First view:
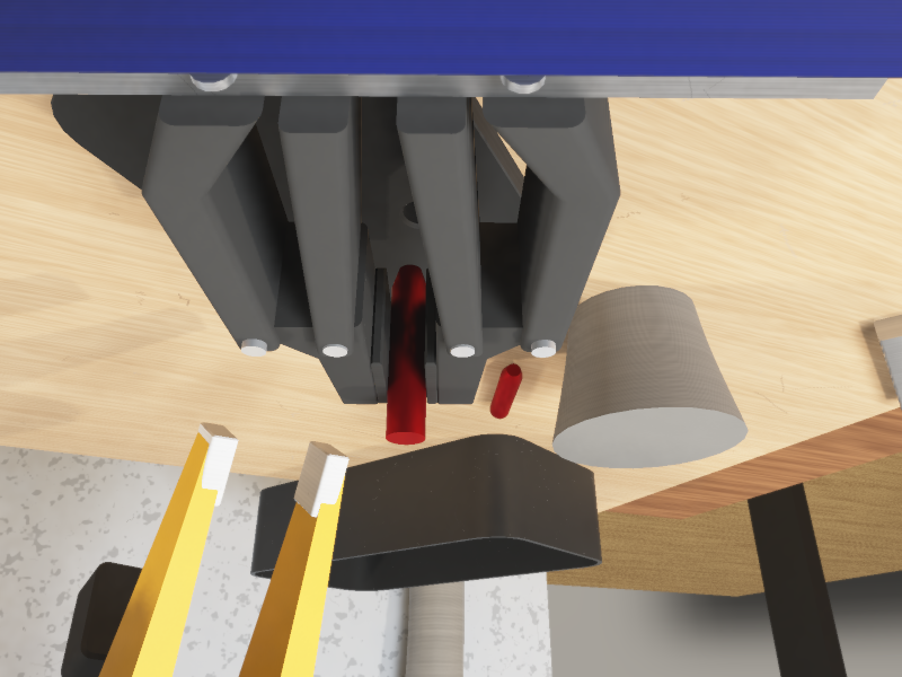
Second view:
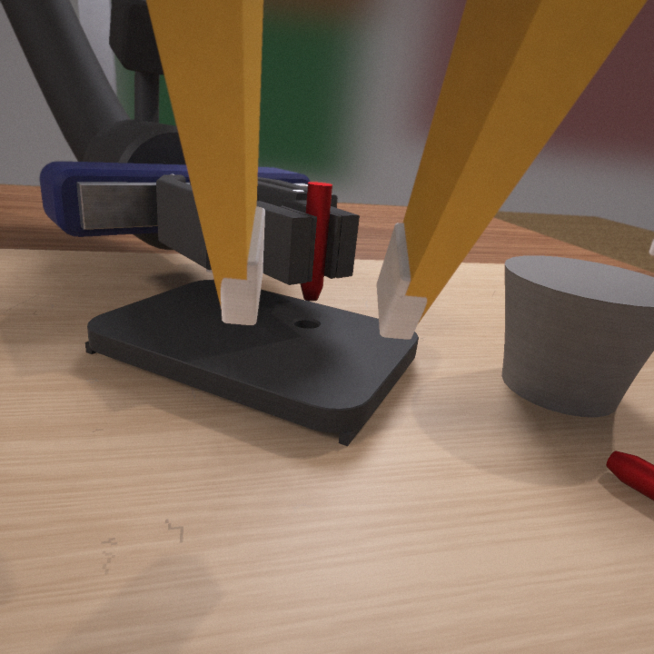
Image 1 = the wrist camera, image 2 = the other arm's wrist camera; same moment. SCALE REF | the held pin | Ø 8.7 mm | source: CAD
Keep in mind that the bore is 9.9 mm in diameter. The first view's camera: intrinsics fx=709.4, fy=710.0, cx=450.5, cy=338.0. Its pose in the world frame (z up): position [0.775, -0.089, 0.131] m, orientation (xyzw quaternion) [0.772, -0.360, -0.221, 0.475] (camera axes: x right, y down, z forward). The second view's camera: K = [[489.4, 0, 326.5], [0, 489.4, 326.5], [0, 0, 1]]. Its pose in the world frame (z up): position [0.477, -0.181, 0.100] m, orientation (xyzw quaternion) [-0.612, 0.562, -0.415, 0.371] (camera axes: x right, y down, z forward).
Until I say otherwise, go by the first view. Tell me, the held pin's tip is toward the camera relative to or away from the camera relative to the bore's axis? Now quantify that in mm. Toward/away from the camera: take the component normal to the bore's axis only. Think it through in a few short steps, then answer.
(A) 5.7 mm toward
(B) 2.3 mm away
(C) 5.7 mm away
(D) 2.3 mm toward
The first view: leading end at [410, 270], bore at [423, 215]
The second view: leading end at [310, 298], bore at [306, 322]
Let g be the gap along the axis, d the offset away from the first view's camera, and s the offset to the right in the first view
s ≈ -2.8 mm
In the first view it looks 13.4 mm out along the axis: 0.8 g + 0.6 d + 0.01 s = 13.4
In the second view it looks 9.3 mm out along the axis: 0.93 g - 0.31 d + 0.22 s = 9.3
Solving: g = 12.5 mm, d = 5.7 mm
Final answer: C
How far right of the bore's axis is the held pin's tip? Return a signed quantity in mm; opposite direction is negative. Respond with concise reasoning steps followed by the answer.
Leading end at [410, 270], bore at [423, 215]
Gap along the axis ≈ 12.6 mm
Pushed straight in, it lands at [411, 228]
Its miss has a component of 11.3 px left
Scale that way ≈ 4.02 px/mm
Offset = 11.3 / 4.02 = 2.8 mm
Final answer: -2.8
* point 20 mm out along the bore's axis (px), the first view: [421, 285]
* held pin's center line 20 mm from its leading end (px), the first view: [408, 343]
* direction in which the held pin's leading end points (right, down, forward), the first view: [0.00, -0.89, 0.45]
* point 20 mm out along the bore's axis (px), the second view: [310, 275]
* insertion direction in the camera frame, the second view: [-0.09, 0.92, 0.38]
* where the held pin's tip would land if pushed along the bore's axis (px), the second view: [308, 328]
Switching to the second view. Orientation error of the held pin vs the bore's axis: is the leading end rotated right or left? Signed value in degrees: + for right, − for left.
0
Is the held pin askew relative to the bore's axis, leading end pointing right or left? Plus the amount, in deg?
0 degrees
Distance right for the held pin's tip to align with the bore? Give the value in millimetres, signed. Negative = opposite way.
-0.9
